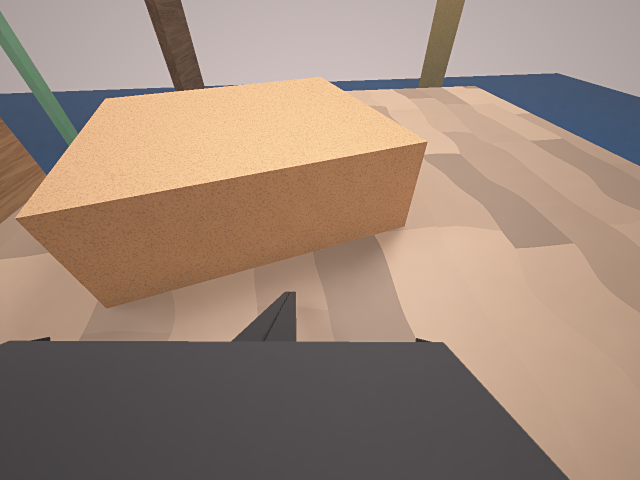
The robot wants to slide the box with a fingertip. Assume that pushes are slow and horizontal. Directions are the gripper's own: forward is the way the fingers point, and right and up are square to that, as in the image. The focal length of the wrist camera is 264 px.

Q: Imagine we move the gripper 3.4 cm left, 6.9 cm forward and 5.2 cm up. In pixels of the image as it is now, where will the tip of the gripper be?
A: (259, 209)

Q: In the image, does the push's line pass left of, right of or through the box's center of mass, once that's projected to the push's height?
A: Through it

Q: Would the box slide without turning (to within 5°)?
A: Yes.
